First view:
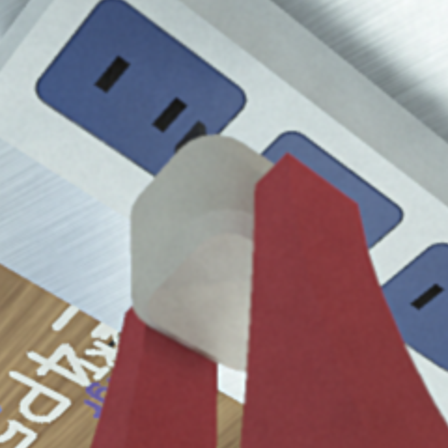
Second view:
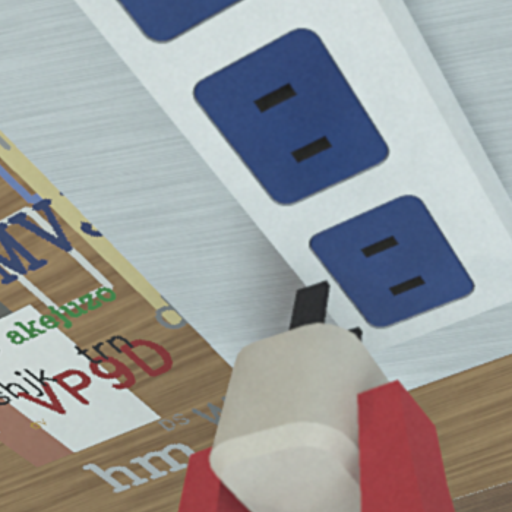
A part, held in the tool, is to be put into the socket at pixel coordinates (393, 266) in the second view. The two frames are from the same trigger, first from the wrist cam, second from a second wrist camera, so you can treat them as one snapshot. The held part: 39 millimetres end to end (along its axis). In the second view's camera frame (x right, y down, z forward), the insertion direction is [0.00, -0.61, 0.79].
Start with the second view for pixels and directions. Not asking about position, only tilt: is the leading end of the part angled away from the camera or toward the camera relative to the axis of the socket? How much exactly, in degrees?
away, 2 degrees
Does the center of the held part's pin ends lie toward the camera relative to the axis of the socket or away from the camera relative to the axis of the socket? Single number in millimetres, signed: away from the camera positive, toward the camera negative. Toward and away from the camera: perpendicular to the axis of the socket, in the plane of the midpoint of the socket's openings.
-6.9
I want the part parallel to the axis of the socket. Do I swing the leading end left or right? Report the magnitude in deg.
left, 6 degrees
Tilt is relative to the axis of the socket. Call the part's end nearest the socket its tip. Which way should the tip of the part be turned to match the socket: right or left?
Left
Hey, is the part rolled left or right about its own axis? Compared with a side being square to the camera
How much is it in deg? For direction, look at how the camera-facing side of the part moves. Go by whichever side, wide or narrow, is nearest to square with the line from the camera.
left, 35 degrees
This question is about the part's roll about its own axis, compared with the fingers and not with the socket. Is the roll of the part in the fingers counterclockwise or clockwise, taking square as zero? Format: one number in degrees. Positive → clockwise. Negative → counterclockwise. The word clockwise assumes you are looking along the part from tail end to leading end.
1
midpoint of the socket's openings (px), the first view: [141, 95]
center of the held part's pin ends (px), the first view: [219, 155]
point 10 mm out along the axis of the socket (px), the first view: [136, 123]
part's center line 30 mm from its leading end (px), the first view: [235, 264]
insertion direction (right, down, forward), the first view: [0.00, -0.64, 0.77]
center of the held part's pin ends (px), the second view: [330, 309]
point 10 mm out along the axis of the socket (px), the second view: [397, 300]
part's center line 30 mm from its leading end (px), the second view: [311, 444]
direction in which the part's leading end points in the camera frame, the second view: [0.11, -0.59, 0.80]
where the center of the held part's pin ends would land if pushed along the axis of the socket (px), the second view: [329, 245]
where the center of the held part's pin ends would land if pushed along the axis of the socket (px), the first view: [222, 100]
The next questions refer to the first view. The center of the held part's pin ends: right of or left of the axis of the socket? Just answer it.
right
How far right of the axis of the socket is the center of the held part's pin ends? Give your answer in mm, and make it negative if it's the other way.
14.6
